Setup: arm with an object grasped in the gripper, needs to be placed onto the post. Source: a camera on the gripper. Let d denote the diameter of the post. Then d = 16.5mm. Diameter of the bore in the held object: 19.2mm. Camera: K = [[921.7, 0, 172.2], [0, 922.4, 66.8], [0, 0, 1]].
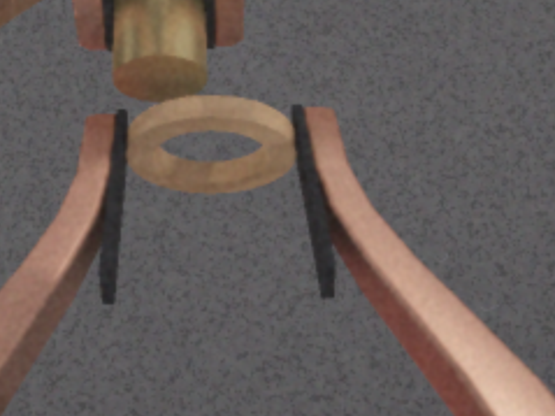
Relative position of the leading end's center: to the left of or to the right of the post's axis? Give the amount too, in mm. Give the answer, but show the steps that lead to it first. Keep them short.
Leading end at (210, 136), post at (160, 79)
Gap along the axis ≈ 10.3 mm
Pushed straight on, it lands at (208, 83)
Its miss has a component of 48.4 px right
Scale that way ≈ 5.74 px/mm
Offset = 48.4 / 5.74 = 8.4 mm
Answer: right, 8.4 mm
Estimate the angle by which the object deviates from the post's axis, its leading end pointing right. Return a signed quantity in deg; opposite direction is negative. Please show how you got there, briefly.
Leading end at (210, 136)
10 mm back along its center line: (211, 190)
If it were straight, that would be at (212, 191)
The difference has a component of 1.6 px left
At about 6.12 px/mm, that's 1.6 / 6.12 = 0.3 mm
Its tail end leans asin(0.3 / 10) = 2° that way, so its leading end points right
Answer: 2
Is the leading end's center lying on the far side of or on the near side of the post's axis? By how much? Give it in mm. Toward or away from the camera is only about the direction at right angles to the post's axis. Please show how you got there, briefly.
Leading end at (210, 136), post at (160, 79)
Gap along the axis ≈ 10.3 mm
Pushed straight on, it lands at (208, 83)
Its miss has a component of 4.8 px to the far side
Scale that way ≈ 2.84 px/mm
Offset = 4.8 / 2.84 = 1.7 mm
Answer: far side, 1.7 mm
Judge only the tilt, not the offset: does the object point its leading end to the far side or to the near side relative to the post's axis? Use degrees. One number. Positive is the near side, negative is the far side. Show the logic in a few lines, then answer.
If it were straight, the object would be seen about 64° from end-on
It's seen about 62° from end-on
Its tail end leans 64 - 62 = 2° to the near side, so its leading end points to the far side
Answer: -2
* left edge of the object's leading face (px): (127, 136)
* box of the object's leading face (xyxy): [127, 94, 294, 172]
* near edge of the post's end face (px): (158, 54)
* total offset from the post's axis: 8.6 mm
